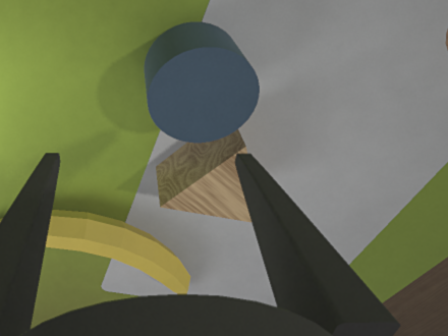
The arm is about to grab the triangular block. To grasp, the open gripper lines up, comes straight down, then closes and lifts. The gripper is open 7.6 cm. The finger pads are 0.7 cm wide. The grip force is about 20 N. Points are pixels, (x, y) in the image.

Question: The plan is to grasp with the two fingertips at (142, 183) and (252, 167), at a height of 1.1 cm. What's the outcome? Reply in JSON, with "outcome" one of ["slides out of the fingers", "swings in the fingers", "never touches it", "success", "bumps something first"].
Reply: {"outcome": "success"}
